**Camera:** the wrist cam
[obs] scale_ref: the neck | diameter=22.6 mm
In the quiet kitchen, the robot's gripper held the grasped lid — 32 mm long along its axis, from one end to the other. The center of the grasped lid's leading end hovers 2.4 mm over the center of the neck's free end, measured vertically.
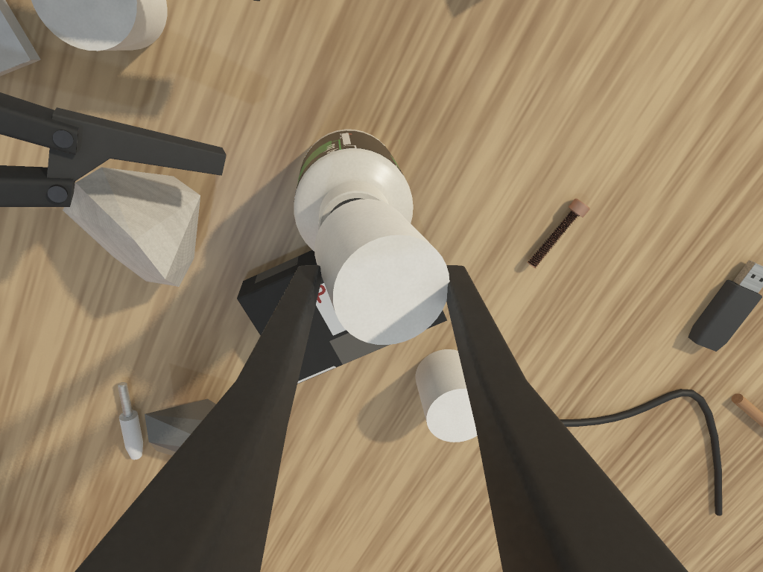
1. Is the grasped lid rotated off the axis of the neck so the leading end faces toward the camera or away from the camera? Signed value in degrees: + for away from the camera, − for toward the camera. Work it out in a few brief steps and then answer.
Leading end at (363, 247)
30 mm back along its center line: (390, 289)
If it were straight, that would be at (371, 290)
The difference has a component of 2.7 px away from the camera
At about 3.69 px/mm, that's 2.7 / 3.69 = 0.7 mm
Its rear end leans asin(0.7 / 30) = 1° that way, so its leading end points toward the camera
=> -1
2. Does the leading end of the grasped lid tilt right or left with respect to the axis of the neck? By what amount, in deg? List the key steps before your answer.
Leading end at (363, 247)
30 mm back along its center line: (390, 289)
If it were straight, that would be at (371, 290)
The difference has a component of 19.2 px right
At about 4.11 px/mm, that's 19.2 / 4.11 = 4.7 mm
Its rear end leans asin(4.7 / 30) = 9° that way, so its leading end points left
=> Left, 9°
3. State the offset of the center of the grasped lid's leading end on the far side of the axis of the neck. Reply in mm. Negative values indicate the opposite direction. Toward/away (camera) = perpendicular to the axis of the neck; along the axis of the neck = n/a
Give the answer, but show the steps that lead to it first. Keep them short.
Leading end at (363, 247), neck at (357, 228)
Gap along the axis ≈ 2.4 mm
Pushed straight on, it lands at (363, 244)
Its miss has a component of 16.3 px away from the camera
Scale that way ≈ 3.18 px/mm
Offset = 16.3 / 3.18 = 5.1 mm
=> 5.1
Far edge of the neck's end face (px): (362, 262)
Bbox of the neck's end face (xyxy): [320, 192, 393, 262]
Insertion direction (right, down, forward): [-0.09, -0.42, 0.90]
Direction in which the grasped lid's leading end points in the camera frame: [-0.25, -0.41, 0.88]
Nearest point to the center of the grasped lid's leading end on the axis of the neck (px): (357, 231)
